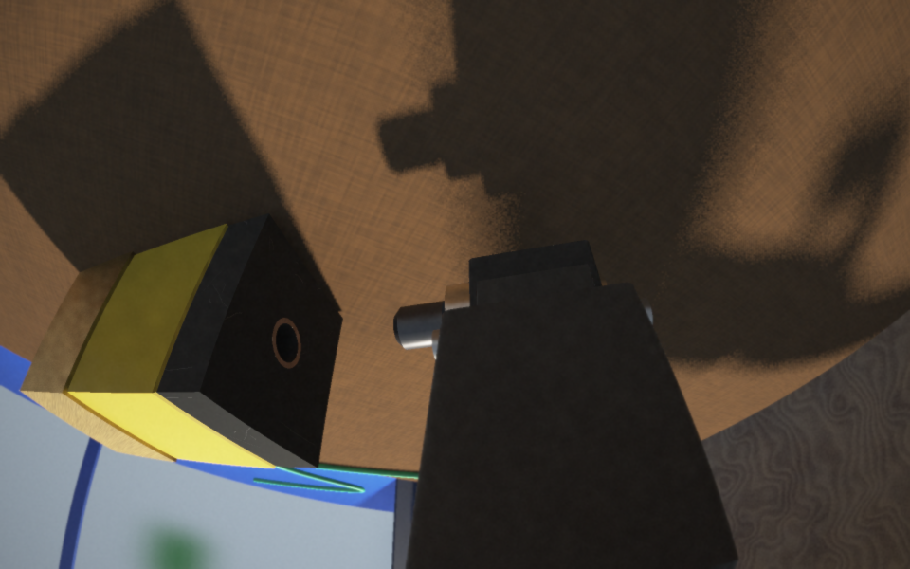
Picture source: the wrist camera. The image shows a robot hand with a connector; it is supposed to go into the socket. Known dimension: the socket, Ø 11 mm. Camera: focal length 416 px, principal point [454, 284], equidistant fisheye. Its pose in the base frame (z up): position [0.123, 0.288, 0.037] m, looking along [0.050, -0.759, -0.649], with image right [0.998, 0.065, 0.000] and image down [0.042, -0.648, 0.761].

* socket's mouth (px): [287, 343]
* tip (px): [398, 329]
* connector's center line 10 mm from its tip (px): [437, 323]
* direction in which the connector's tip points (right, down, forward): [-0.97, 0.15, 0.18]
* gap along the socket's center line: 33.1 mm
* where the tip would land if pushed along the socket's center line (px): [287, 343]
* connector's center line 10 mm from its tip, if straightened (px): [437, 323]
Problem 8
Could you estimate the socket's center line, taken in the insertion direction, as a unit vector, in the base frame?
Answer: [-0.95, -0.30, 0.00]
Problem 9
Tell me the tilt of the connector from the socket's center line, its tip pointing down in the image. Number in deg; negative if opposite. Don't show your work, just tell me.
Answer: 0
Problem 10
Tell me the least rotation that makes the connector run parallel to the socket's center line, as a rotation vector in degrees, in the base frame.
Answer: [0, 0, 0]
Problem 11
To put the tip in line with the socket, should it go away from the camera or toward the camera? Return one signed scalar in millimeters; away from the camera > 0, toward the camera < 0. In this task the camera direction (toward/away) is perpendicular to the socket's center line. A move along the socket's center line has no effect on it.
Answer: 0.0
